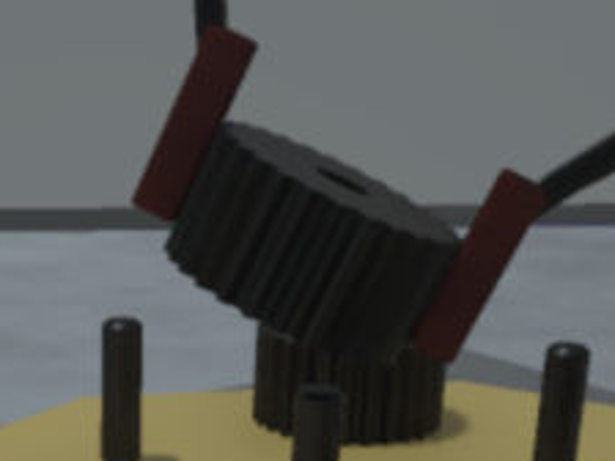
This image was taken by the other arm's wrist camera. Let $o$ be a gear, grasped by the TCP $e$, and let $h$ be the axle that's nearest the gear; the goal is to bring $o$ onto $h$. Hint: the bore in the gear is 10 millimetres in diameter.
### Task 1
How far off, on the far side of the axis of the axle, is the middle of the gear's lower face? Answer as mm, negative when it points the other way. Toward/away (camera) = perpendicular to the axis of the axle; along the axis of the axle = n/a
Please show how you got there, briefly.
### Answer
Leading end at (282, 301), axle at (320, 388)
Gap along the axis ≈ 17.1 mm
Pushed straight on, it lands at (276, 397)
Its miss has a component of 11.1 px closer to the camera
Scale that way ≈ 1.45 px/mm
Offset = 11.1 / 1.45 = 7.7 mm
Answer: -7.7
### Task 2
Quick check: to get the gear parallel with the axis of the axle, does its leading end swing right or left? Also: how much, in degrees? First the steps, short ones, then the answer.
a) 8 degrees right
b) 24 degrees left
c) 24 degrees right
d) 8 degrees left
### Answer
Leading end at (282, 301)
20 mm back along its center line: (335, 194)
If it were straight, that would be at (288, 183)
The difference has a component of 47.7 px right
At about 5.98 px/mm, that's 47.7 / 5.98 = 8.0 mm
Its upper end leans asin(8.0 / 20) = 24° that way, so its leading end points left
Answer: c
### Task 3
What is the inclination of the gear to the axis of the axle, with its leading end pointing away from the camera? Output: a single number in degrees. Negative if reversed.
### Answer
1
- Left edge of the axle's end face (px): (301, 387)
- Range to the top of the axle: 29.4 cm
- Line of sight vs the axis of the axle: 75 degrees
